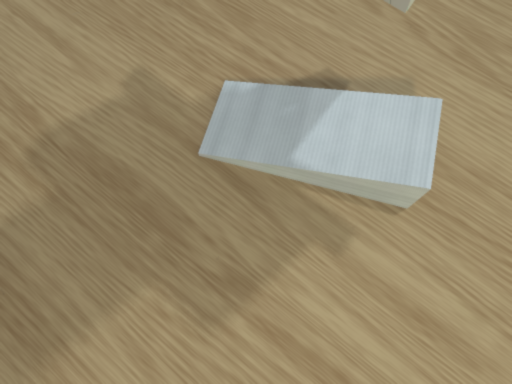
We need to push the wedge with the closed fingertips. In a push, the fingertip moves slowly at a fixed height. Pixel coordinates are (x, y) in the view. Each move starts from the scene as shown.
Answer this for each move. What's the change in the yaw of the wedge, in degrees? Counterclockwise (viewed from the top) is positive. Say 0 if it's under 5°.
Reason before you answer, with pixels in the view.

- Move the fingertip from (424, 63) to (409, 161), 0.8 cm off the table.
Center of mass: (341, 140)
Looking along the push, its line passes 3.7 cm left of the center of mass.
Pushing on the left turns it clockwise.
Answer: -43

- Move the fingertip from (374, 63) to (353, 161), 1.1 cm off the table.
Center of mass: (341, 140)
Looking along the push, its line passes 0.8 cm left of the center of mass.
Pushing on the left turns it clockwise.
Answer: -36

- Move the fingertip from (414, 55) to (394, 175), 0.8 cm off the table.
Center of mass: (341, 140)
Looking along the push, its line passes 3.1 cm left of the center of mass.
Pushing on the left turns it clockwise.
Answer: -51

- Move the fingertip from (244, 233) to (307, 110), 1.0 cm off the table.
Center of mass: (341, 140)
Looking along the push, its line passes 2.3 cm left of the center of mass.
Pushing on the left turns it clockwise.
Answer: -38
